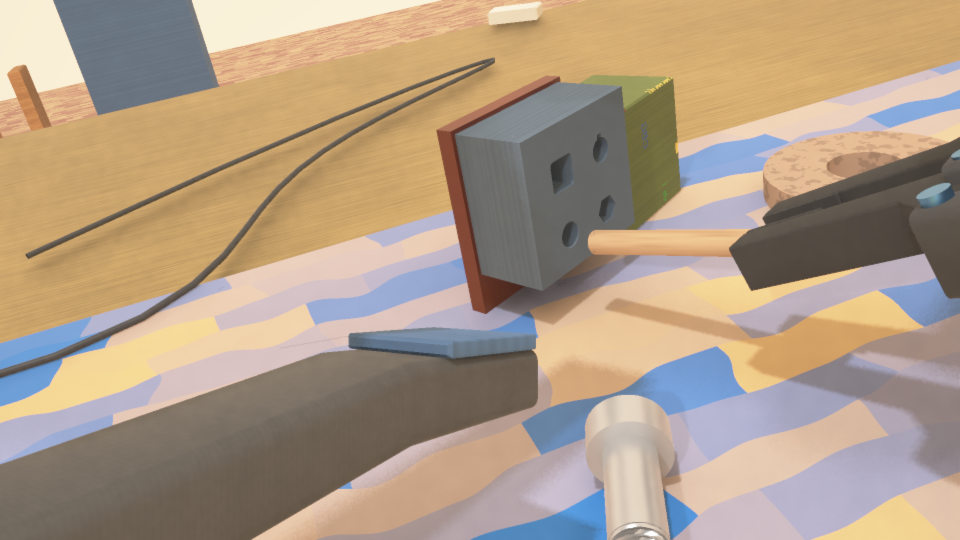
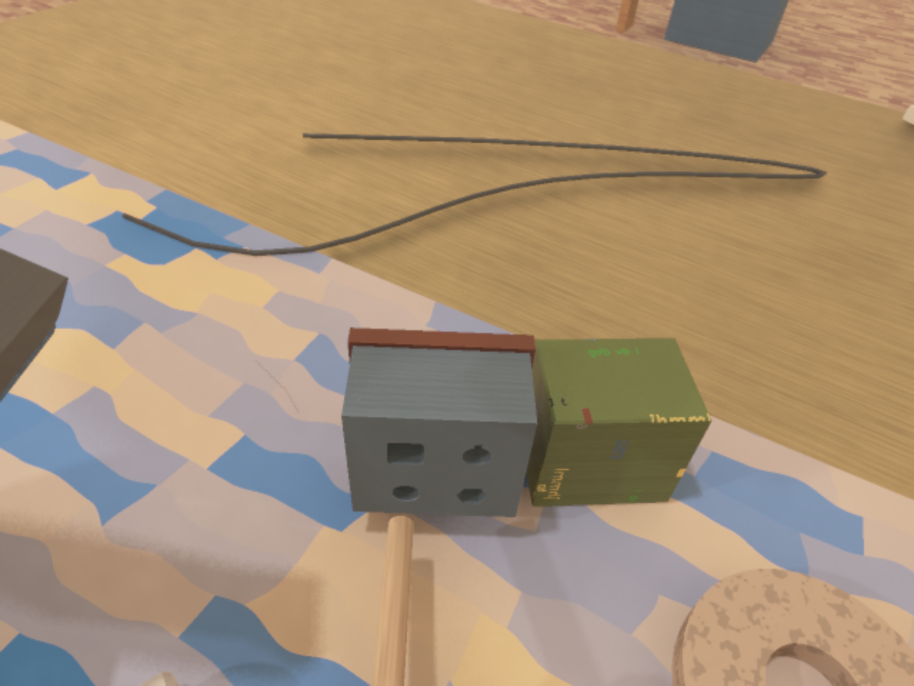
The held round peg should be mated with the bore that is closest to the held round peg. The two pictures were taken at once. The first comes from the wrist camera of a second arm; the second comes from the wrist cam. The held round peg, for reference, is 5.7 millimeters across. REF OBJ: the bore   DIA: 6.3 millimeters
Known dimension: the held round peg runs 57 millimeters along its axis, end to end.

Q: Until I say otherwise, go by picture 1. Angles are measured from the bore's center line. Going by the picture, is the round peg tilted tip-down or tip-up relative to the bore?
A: tip-down

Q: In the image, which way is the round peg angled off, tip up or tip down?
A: Tip down

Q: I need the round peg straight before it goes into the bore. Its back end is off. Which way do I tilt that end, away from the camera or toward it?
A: Away from the camera.
